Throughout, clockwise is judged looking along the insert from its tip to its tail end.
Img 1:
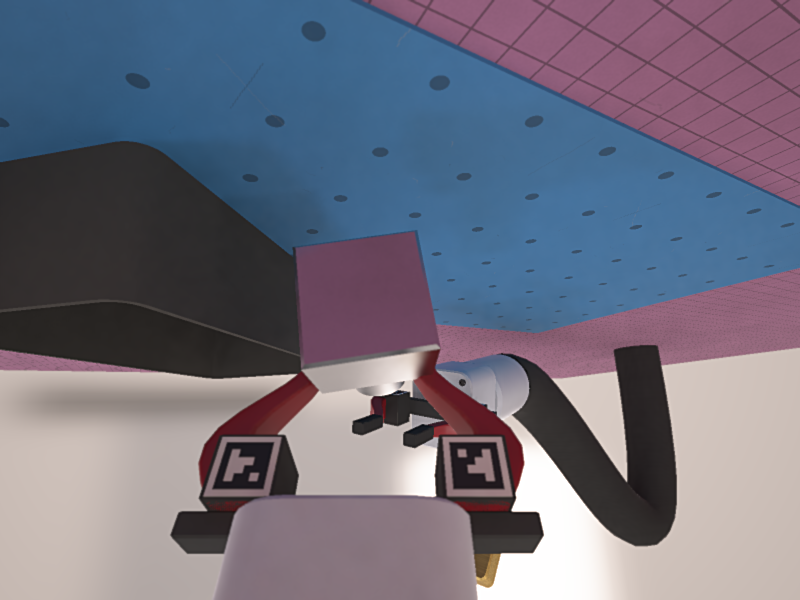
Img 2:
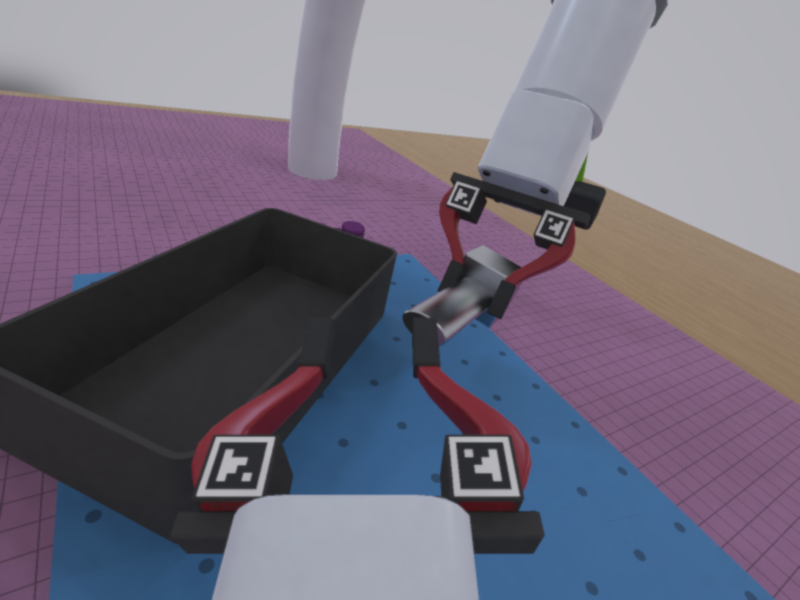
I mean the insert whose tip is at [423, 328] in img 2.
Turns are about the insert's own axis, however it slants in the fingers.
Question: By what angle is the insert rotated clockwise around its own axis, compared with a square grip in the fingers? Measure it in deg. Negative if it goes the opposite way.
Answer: 9
